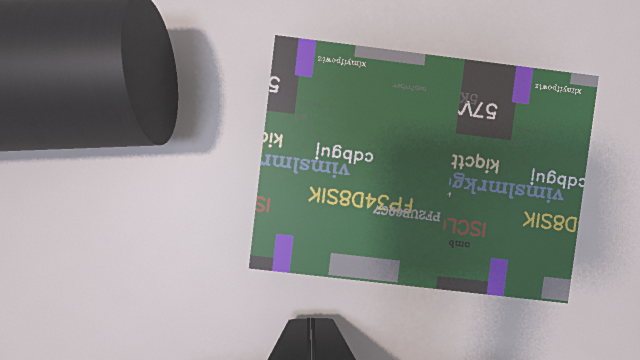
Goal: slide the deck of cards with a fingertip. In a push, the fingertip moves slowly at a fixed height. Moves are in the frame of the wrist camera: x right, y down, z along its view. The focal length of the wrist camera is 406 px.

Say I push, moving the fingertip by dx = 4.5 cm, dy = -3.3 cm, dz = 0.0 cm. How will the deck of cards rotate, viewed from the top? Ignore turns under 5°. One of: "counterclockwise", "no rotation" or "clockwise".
counterclockwise

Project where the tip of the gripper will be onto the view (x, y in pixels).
(446, 221)
